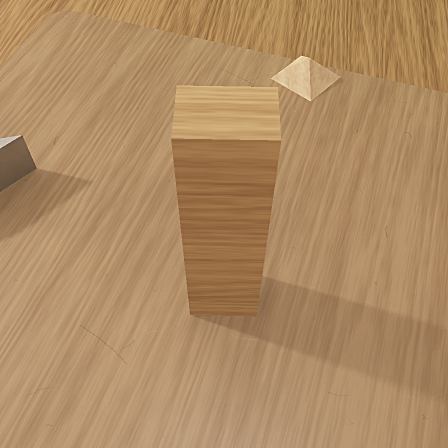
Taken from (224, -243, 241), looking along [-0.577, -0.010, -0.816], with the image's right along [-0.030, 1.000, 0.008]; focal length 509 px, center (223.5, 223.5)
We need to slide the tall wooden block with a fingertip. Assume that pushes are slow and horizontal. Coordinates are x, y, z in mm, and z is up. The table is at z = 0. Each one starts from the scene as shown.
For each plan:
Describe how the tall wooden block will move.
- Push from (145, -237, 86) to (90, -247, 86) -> It starts to tip over.
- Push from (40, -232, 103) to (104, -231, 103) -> It starts to tip over.
